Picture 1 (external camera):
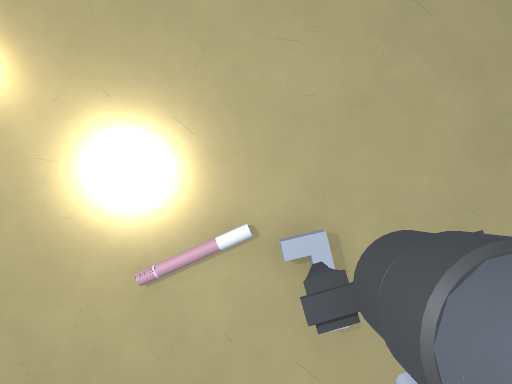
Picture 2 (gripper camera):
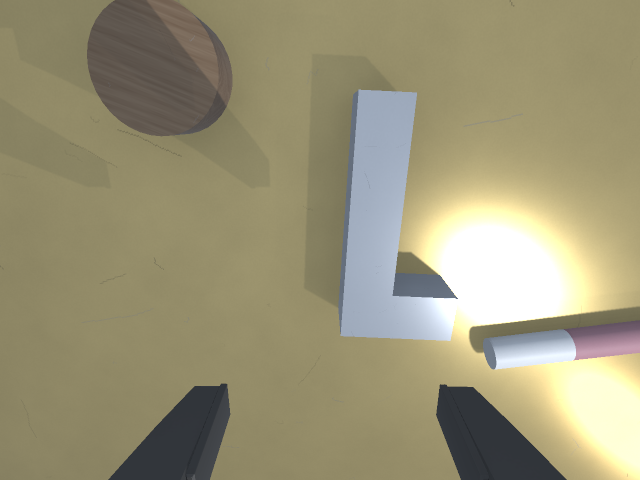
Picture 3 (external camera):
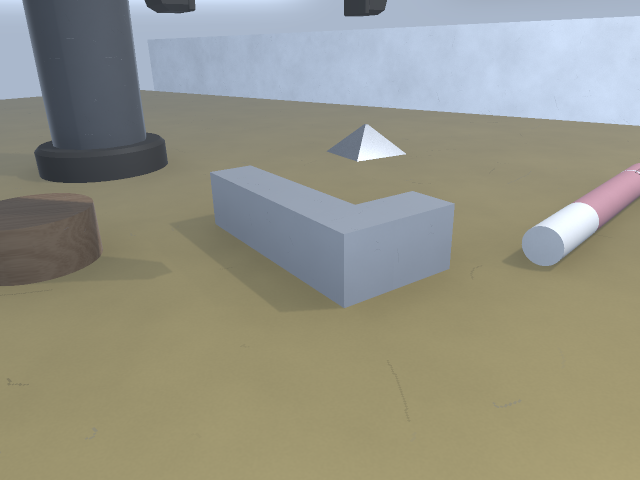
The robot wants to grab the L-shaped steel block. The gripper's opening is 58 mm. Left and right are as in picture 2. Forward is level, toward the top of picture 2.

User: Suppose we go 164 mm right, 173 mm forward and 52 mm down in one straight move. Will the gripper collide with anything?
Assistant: No.
